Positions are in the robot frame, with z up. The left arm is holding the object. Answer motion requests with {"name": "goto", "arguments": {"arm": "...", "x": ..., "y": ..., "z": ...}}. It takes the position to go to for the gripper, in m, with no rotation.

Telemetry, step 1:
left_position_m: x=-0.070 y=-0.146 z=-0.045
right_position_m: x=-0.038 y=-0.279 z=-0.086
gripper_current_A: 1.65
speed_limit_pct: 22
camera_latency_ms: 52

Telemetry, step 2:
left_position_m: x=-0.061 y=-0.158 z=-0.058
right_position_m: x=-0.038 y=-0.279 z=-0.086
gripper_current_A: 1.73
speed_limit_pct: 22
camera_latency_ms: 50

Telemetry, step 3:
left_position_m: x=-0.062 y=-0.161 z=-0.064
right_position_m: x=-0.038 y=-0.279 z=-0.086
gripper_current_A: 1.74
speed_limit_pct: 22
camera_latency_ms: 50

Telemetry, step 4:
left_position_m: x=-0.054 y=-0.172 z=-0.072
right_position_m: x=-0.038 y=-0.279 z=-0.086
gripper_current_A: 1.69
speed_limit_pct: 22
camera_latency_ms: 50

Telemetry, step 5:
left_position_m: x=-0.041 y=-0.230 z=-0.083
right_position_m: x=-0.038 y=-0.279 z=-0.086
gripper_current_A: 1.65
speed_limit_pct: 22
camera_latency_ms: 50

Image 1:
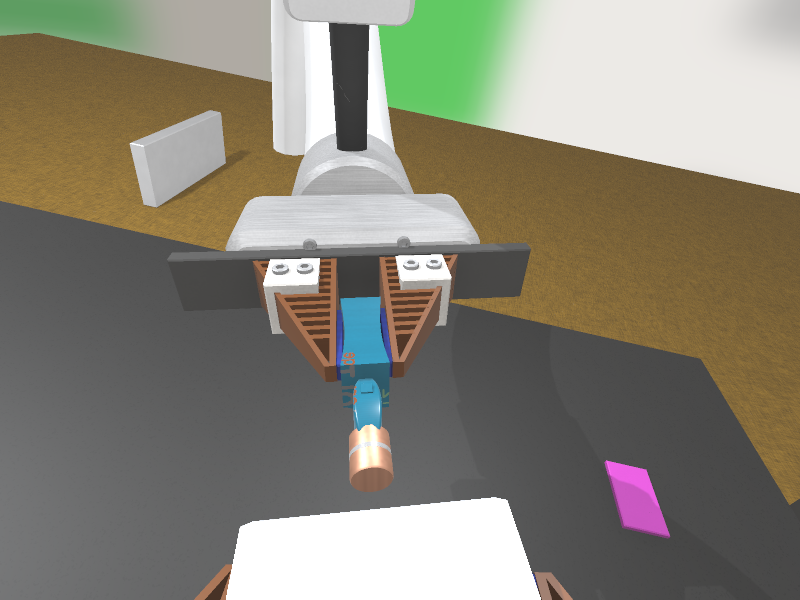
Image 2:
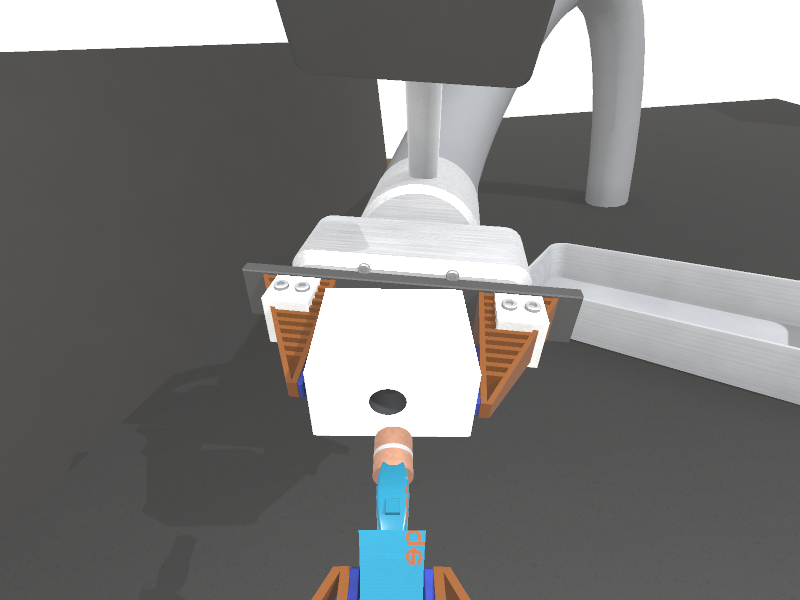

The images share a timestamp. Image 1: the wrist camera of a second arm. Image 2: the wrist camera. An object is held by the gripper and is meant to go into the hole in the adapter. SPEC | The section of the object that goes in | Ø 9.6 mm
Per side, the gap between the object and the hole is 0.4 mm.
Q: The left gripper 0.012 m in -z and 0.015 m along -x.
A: {"name": "goto", "arguments": {"arm": "left", "x": -0.056, "y": -0.230, "z": -0.095}}
